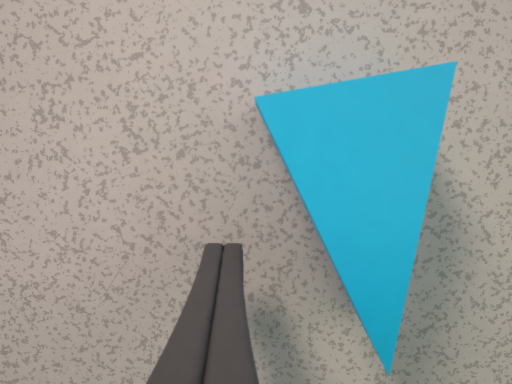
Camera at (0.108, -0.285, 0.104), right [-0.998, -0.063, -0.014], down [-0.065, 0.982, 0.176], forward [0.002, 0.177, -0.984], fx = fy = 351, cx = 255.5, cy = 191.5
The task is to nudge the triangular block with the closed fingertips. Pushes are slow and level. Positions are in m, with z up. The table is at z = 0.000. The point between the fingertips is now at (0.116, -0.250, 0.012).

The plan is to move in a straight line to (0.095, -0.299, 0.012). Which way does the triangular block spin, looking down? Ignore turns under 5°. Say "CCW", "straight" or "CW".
CW
